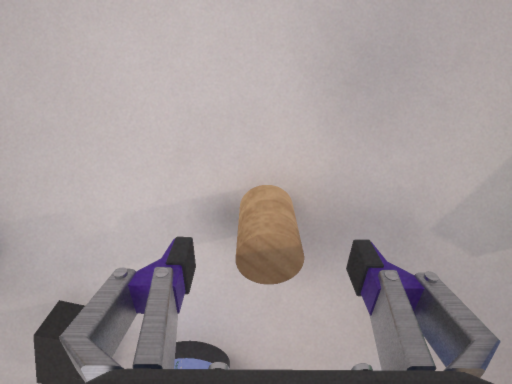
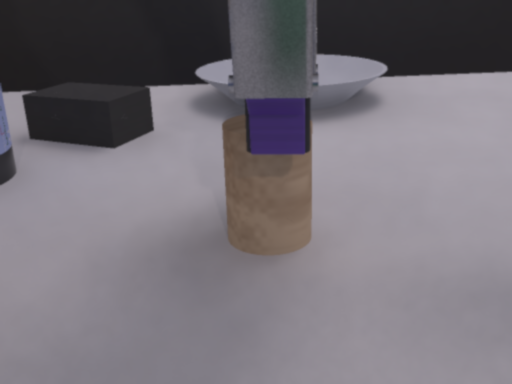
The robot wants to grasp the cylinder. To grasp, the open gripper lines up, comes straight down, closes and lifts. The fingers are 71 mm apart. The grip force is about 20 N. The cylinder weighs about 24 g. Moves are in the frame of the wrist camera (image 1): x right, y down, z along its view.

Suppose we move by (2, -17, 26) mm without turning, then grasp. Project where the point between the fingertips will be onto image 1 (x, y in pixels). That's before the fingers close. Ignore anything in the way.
(272, 212)

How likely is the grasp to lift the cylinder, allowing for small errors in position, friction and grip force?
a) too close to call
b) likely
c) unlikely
b
